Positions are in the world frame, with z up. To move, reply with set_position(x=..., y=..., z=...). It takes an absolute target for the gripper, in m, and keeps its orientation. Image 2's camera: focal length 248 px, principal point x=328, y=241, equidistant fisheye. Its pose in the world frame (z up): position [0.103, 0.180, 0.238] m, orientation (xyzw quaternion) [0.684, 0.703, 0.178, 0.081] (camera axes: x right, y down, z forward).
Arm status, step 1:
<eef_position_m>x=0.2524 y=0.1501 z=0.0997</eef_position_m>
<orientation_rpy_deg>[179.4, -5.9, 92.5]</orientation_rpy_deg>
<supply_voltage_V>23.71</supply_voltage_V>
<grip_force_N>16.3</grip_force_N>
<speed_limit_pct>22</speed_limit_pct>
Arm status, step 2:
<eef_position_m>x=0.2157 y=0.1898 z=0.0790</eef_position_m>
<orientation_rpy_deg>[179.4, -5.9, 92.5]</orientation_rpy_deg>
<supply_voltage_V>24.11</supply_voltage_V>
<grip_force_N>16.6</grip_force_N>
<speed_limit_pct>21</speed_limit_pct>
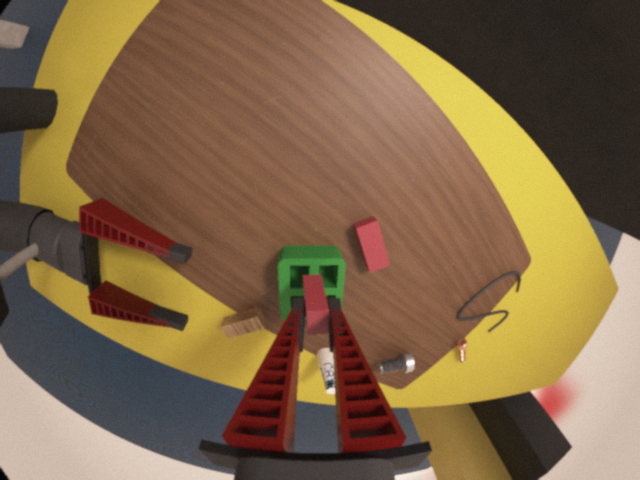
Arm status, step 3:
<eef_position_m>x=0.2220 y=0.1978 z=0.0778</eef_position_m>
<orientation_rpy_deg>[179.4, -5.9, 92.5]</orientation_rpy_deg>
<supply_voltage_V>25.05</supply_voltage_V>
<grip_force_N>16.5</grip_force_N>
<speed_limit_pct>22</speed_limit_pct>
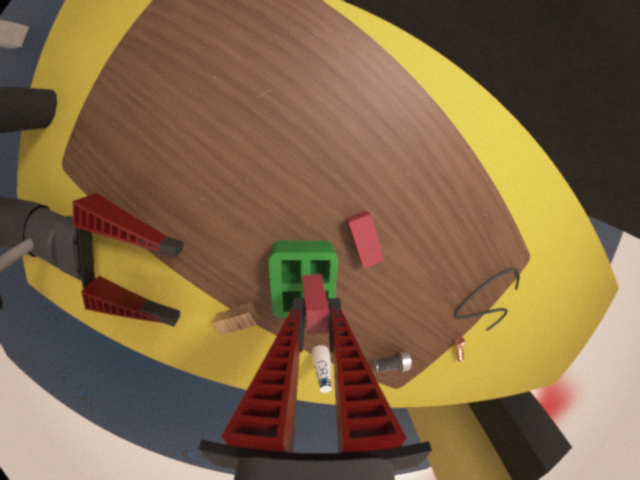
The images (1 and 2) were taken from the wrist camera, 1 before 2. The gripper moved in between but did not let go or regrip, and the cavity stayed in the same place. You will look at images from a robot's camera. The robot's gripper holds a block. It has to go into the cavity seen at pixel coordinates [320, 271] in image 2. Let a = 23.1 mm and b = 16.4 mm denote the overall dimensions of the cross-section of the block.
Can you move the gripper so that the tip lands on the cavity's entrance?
set_position(x=0.2138, y=0.2059, z=0.0667)
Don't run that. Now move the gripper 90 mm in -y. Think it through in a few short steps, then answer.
Now at x=0.2220 y=0.1978 z=0.0778
Move by x=0.0000 y=-0.0900 z=0.0000
x: 0.2220 + 0.0000 = 0.2220
y: 0.1978 - 0.0900 = 0.1078
z: 0.0778 + 0.0000 = 0.0778
Final answer: set_position(x=0.2220, y=0.1078, z=0.0778)
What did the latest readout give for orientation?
[179.4, -5.9, 92.5]
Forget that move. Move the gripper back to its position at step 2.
set_position(x=0.2157, y=0.1898, z=0.0790)
